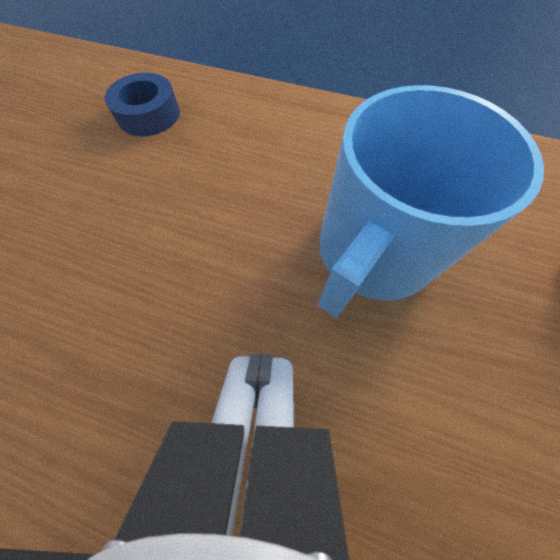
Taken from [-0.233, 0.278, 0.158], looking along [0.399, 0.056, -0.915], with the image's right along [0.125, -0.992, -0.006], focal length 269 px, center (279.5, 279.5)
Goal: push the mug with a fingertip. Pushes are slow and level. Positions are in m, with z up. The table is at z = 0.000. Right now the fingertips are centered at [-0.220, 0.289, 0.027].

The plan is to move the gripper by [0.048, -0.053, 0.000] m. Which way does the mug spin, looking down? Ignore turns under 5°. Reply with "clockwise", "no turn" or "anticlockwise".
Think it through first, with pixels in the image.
The push goes from [261, 366] to [374, 284].
In the image, it goes mostly right.
The center of mass is at [391, 221]. Projected to the push's height, it's at [387, 228].
The push's line passes below the center of mass.
Pushing right, below the center of mass, turns it counterclockwise.
Answer: anticlockwise
